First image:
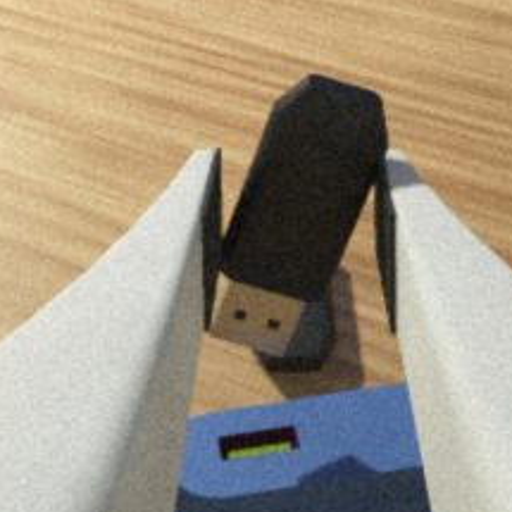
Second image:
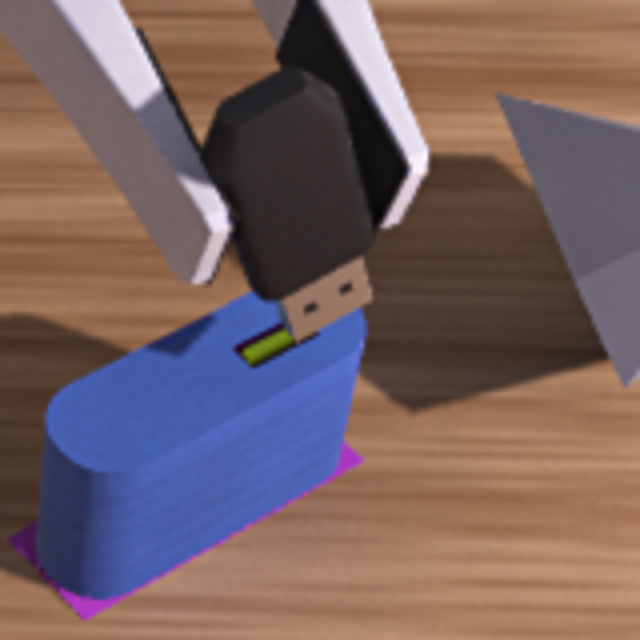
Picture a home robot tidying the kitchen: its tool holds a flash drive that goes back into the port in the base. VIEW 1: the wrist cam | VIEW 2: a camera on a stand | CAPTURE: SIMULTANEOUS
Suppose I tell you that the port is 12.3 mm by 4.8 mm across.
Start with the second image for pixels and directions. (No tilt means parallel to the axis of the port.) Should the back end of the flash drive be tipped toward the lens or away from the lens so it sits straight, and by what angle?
Away from the lens, 14°
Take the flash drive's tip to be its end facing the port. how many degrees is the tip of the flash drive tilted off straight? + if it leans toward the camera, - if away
-14°
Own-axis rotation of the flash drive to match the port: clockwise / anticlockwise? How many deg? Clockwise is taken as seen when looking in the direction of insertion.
12 degrees anticlockwise
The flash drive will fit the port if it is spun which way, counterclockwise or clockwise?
counterclockwise
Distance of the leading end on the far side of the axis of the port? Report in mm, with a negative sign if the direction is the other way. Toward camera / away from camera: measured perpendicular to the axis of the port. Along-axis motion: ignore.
-5.5
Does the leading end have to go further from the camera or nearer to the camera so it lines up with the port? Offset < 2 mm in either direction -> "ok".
further
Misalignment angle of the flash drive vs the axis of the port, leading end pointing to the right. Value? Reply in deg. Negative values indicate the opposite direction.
15
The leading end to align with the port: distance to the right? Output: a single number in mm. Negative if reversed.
-6.0
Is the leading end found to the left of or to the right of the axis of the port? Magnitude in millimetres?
6.0 mm right
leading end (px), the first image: [245, 338]
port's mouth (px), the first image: [258, 442]
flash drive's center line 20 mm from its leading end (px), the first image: [286, 236]
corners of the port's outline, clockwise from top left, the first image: [216, 436], [294, 424], [301, 448], [221, 460]
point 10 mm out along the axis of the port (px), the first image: [255, 392]
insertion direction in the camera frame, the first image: [0.06, 0.92, 0.39]
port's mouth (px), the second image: [275, 341]
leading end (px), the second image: [327, 310]
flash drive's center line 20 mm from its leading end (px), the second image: [300, 224]
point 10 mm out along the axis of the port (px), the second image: [284, 290]
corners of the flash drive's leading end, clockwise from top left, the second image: [279, 320], [357, 276], [374, 300], [296, 343]
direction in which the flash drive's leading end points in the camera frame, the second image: [0.28, 0.61, 0.75]
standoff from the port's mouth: 13.4 mm
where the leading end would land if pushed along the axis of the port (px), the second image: [314, 378]
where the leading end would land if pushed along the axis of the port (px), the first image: [249, 404]
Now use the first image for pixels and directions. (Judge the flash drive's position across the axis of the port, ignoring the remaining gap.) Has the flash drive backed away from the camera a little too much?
Yes
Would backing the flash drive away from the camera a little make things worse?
Yes
